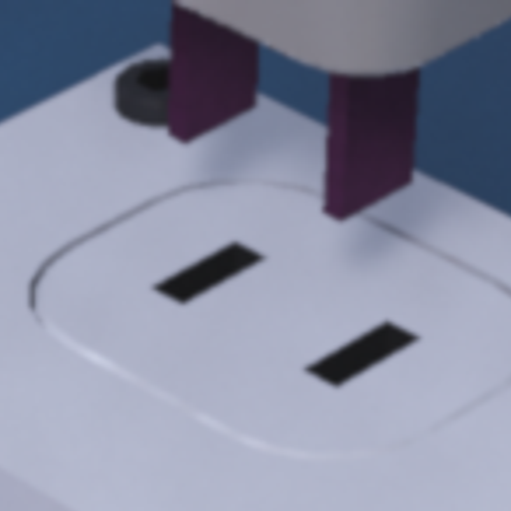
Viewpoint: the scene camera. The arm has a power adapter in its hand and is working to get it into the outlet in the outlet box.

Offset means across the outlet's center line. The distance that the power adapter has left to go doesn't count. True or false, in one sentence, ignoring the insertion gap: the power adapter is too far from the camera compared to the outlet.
True, it is too far from the camera.
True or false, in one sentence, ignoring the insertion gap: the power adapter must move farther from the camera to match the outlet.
False, it must not move farther from the camera.
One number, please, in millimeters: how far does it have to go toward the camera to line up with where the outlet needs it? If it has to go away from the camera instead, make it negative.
+3.5 mm
